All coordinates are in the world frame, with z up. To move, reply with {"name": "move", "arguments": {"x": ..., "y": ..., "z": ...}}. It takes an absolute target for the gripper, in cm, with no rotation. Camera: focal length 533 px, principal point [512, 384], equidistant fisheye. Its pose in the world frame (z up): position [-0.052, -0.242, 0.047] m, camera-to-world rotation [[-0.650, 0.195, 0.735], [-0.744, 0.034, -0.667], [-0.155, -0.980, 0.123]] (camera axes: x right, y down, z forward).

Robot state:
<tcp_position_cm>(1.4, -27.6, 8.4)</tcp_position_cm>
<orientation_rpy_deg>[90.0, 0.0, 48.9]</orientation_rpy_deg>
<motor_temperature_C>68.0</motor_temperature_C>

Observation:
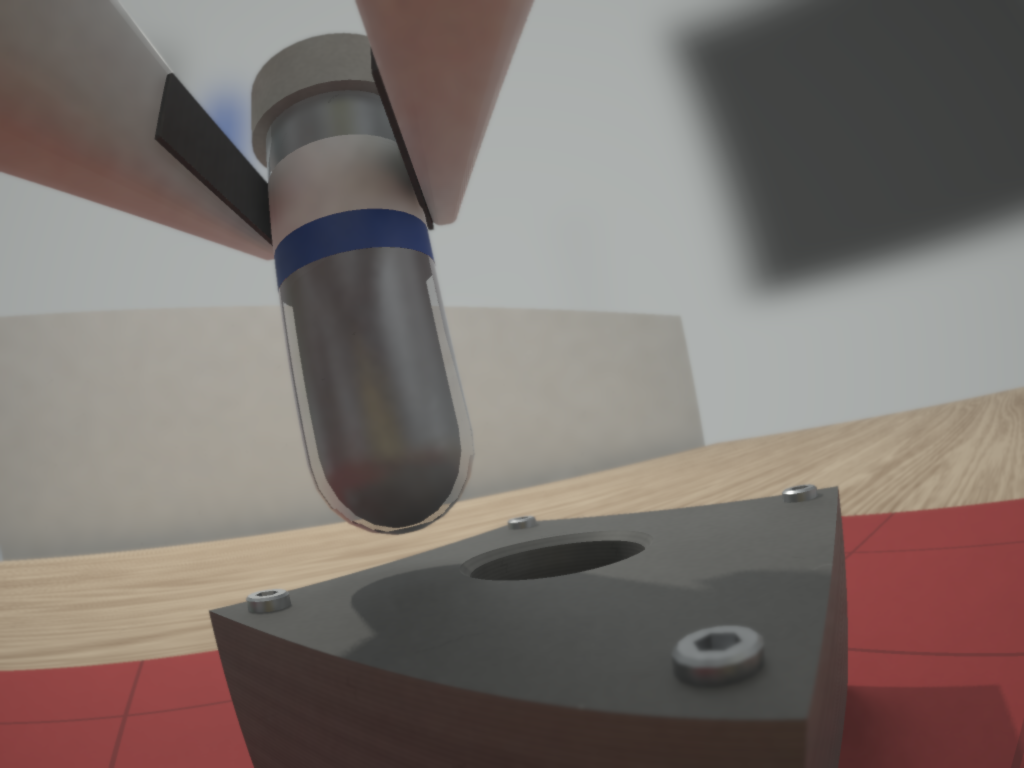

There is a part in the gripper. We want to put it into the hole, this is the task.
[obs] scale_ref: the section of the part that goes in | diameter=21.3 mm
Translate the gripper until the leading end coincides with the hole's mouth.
{"name": "move", "arguments": {"x": 0.3, "y": -29.0, "z": 7.8}}
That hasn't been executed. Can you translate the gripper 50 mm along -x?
{"name": "move", "arguments": {"x": -3.6, "y": -27.6, "z": 8.4}}
